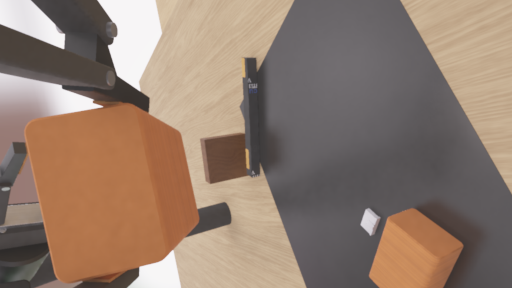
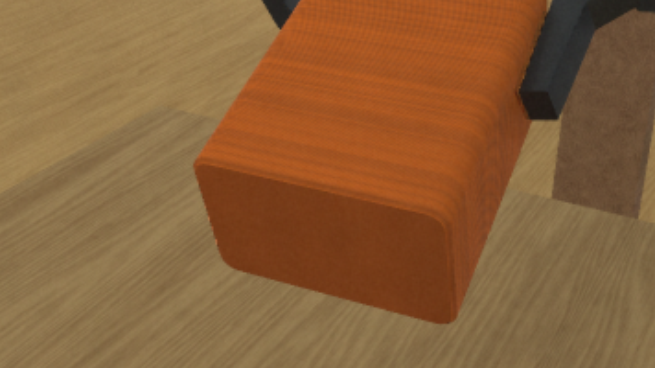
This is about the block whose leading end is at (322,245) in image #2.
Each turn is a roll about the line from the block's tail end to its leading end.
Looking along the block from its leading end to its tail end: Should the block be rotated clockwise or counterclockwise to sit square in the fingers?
Counterclockwise
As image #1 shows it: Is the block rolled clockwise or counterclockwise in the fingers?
Counterclockwise
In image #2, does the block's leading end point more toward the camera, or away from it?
Toward
